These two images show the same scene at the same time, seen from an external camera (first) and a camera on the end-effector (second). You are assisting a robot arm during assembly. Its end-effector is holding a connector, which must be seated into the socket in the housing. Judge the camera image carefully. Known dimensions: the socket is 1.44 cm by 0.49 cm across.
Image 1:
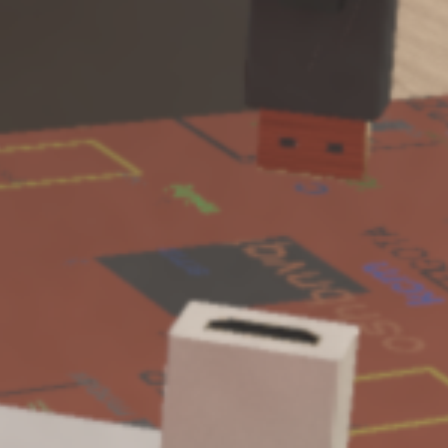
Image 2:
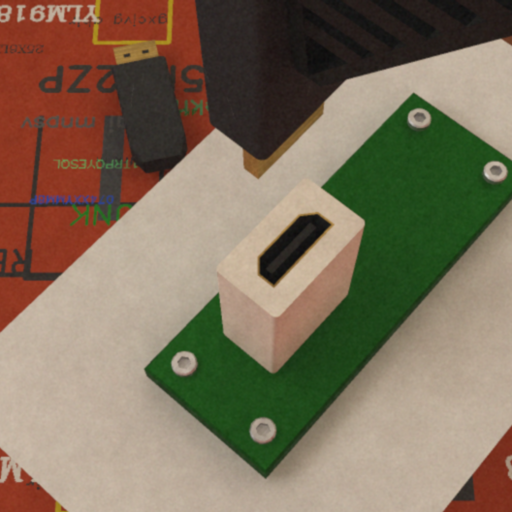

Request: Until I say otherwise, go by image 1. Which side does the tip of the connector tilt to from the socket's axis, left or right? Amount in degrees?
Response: right, 1 deg
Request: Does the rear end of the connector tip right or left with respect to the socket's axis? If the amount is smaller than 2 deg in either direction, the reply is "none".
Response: none
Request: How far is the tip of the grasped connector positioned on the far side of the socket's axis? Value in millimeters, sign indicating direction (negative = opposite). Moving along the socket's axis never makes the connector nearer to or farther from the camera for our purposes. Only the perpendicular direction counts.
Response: 5.4
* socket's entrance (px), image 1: (264, 330)
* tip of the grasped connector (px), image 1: (312, 172)
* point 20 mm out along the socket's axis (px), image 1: (277, 184)
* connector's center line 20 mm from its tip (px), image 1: (322, 22)
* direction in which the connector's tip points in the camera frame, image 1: [-0.07, 0.95, 0.30]
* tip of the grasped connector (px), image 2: (279, 138)
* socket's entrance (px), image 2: (291, 245)
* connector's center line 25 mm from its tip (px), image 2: (280, 14)
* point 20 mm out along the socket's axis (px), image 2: (296, 179)
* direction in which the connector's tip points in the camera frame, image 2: [0.01, 0.33, 0.94]
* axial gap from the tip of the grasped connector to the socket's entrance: 20.3 mm
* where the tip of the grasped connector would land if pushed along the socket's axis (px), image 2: (276, 209)
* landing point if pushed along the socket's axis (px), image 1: (299, 318)
